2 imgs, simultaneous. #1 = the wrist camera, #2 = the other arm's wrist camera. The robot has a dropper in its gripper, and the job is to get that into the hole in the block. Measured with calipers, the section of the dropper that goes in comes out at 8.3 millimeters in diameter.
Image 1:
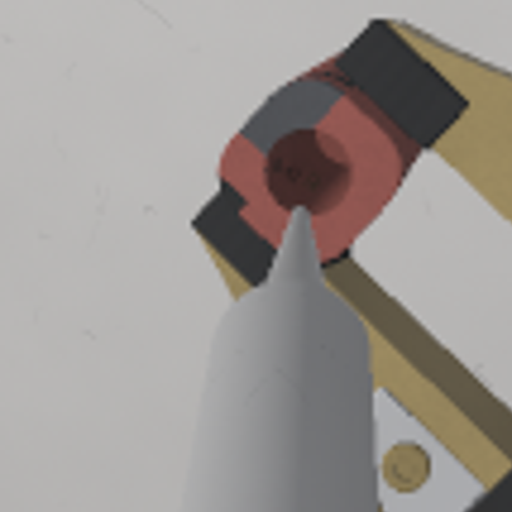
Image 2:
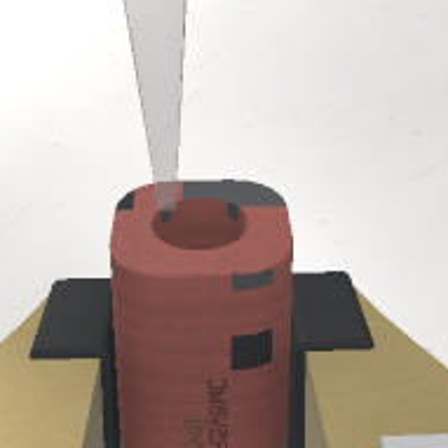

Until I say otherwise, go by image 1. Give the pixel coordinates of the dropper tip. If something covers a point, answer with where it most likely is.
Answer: (300, 213)
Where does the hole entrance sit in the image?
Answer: (308, 172)
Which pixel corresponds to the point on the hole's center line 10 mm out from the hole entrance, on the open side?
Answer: (294, 186)
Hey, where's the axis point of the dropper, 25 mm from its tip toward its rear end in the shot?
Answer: (295, 288)
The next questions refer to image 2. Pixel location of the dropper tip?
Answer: (167, 205)
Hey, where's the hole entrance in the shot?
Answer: (200, 222)
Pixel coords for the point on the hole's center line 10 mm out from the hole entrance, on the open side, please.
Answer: (198, 132)
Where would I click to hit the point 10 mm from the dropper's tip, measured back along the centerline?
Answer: (162, 120)
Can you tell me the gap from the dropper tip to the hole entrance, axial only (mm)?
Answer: 3.4
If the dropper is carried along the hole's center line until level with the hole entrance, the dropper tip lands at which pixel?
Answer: (168, 236)
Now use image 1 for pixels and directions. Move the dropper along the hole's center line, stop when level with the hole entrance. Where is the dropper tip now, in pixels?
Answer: (305, 208)
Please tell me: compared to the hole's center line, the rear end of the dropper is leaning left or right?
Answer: right
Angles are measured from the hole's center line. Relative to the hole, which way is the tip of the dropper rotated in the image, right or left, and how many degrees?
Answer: Left, 7 degrees
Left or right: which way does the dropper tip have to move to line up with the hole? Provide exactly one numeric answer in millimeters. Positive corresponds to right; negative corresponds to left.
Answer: 0.3
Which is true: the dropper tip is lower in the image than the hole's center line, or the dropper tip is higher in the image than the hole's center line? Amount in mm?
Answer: 4.0 mm lower
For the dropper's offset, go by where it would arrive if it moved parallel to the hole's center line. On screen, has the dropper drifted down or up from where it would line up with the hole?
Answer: Down
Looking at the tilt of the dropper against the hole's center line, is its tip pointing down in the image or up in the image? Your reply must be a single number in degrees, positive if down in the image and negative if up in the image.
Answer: -7
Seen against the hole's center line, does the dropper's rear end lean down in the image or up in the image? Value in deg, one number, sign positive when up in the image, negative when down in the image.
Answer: -7
